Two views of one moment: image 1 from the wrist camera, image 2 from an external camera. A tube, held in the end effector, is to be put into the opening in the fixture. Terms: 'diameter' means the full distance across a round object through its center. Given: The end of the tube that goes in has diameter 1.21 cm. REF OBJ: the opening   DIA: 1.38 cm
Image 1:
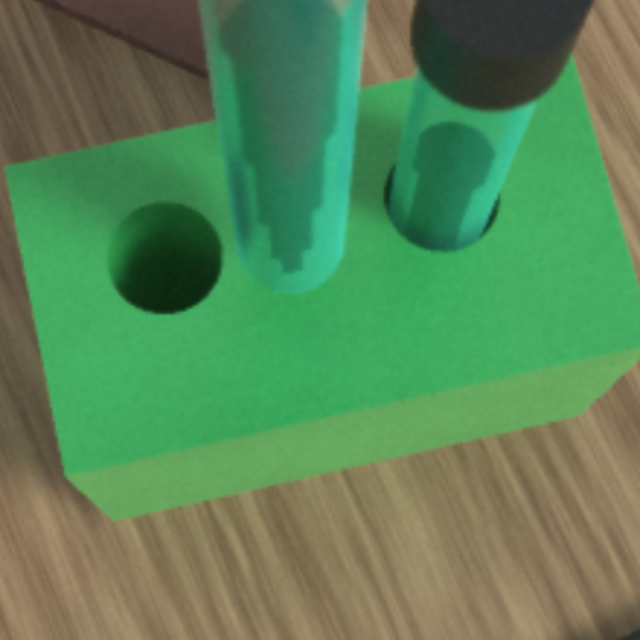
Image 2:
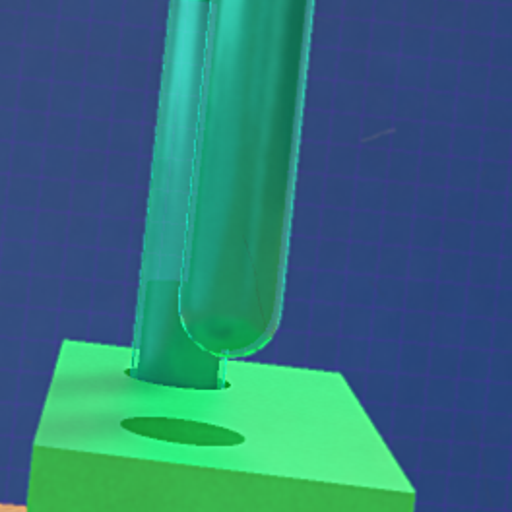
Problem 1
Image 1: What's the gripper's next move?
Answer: Move the tube 14.4 mm left and 3.5 mm to the far side. Then push it straight in.
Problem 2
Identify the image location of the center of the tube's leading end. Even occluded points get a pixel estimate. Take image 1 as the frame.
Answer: [289, 253]
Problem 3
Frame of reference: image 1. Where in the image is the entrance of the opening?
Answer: [164, 257]
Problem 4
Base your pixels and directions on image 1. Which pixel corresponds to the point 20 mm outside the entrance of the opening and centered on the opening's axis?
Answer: [150, 208]
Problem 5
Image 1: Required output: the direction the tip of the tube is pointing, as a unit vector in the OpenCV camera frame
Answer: [0.02, 0.22, 0.97]
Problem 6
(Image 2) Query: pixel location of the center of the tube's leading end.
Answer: [224, 355]
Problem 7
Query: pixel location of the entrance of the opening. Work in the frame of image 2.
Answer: [182, 431]
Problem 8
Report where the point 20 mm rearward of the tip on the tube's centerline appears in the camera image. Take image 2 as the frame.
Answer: [242, 184]
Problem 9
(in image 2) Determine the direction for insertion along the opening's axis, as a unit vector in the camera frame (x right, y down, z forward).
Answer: [-0.11, 0.99, -0.03]
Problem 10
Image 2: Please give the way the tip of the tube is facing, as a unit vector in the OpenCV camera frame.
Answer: [-0.11, 0.99, -0.03]
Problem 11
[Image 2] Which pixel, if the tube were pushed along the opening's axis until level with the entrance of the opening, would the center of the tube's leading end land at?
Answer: [218, 411]
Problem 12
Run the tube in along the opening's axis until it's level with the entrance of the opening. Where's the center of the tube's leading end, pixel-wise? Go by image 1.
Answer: [290, 268]
